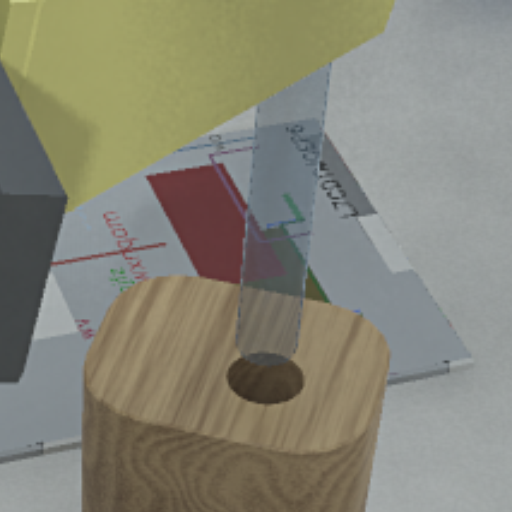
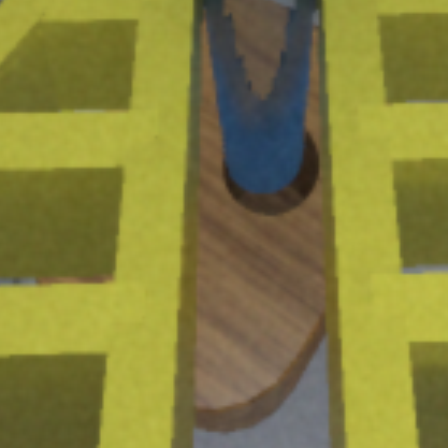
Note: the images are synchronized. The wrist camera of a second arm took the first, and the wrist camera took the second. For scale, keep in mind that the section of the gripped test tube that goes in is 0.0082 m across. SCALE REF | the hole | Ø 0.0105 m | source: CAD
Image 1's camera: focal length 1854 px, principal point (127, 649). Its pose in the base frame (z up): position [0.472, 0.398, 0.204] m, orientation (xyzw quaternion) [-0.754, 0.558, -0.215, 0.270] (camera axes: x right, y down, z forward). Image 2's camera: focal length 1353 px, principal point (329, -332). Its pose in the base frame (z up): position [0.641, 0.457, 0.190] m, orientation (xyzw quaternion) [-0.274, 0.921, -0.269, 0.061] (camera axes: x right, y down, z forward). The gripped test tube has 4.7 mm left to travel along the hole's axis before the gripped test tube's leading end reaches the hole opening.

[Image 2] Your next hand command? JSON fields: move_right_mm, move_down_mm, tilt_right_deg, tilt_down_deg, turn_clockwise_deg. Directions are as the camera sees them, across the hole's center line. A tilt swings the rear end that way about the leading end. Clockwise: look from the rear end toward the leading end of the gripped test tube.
{"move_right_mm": 0.7, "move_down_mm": 0.0, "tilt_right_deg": 0, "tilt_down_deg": 0, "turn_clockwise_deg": 0}
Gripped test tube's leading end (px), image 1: (266, 347)
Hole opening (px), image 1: (265, 378)
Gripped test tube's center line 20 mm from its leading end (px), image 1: (279, 223)
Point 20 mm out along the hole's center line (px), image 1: (277, 257)
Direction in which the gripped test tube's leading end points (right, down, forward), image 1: [-0.02, 0.65, 0.76]
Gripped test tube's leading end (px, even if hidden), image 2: (263, 154)
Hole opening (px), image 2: (270, 163)
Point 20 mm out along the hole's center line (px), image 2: (270, 117)
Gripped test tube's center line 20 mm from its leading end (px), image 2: (262, 104)
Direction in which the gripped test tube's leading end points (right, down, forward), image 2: [-0.04, 0.53, 0.85]
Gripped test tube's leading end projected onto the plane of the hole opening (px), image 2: (263, 164)
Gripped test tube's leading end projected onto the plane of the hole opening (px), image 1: (263, 374)
